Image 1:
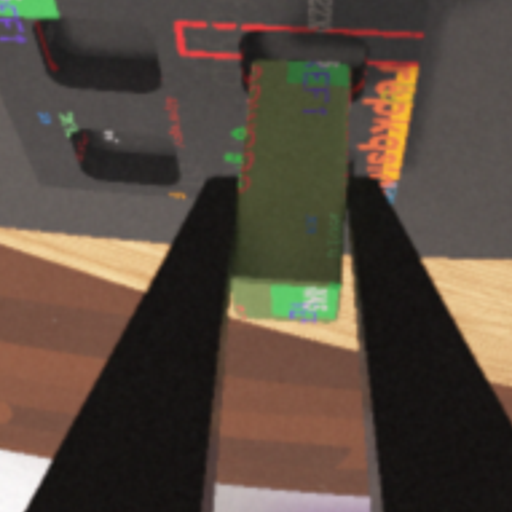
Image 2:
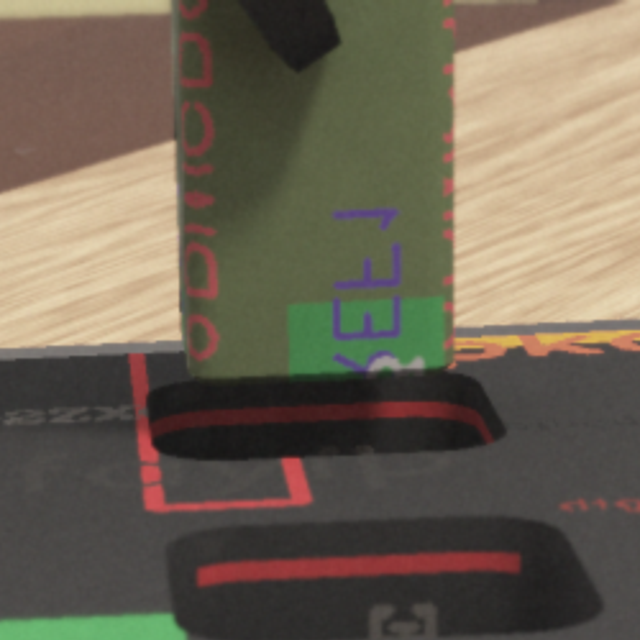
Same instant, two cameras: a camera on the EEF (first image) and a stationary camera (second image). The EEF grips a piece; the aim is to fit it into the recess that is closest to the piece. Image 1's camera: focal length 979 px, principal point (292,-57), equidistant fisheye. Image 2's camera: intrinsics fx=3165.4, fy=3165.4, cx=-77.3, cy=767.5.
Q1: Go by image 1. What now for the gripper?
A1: It's lined up and straight, so push it straight in.
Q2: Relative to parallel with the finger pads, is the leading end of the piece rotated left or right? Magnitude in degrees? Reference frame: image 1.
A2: 4° right
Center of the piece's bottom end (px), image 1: (301,86)
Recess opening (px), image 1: (303,68)
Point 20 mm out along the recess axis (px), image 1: (296,161)
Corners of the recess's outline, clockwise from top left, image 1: (237,27), (370,33), (362,105), (243,99)
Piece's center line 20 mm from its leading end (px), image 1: (294,181)
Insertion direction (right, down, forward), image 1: [0.06, -0.74, 0.67]
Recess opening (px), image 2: (319,413)
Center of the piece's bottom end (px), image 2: (313,353)
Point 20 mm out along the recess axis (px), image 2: (316,120)
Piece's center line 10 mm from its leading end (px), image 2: (311,207)
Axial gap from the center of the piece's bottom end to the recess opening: 4.2 mm
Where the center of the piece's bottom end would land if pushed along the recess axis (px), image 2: (314,414)
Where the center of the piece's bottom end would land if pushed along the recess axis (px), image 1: (302,67)
